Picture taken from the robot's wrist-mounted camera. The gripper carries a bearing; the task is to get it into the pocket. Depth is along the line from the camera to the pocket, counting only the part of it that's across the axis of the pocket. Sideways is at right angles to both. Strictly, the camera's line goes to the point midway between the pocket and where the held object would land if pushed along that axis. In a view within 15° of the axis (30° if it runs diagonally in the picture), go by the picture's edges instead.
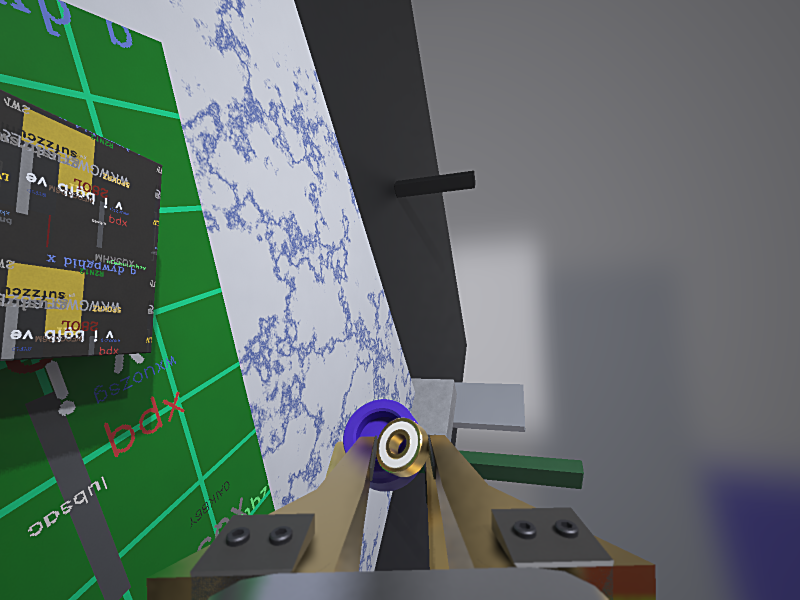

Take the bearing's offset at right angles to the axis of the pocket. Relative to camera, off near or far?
Near
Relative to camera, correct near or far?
Far
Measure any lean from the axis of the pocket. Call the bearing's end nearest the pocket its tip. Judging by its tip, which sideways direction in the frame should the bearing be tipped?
Left
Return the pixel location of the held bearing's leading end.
(406, 449)
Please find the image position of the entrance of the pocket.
(379, 432)
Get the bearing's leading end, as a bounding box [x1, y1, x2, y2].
[384, 423, 429, 477]
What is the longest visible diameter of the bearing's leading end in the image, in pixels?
55 px
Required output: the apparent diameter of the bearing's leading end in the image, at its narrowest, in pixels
43 px
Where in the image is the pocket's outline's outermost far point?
(370, 412)
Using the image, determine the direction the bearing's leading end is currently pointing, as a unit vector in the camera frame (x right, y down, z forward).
[0.49, 0.56, 0.66]
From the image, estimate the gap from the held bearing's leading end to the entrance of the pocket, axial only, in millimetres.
5 mm
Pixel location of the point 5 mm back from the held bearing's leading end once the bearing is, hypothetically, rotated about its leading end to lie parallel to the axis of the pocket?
(404, 444)
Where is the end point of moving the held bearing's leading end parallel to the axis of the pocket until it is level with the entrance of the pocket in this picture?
(408, 453)
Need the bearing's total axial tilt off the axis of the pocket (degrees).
21 degrees
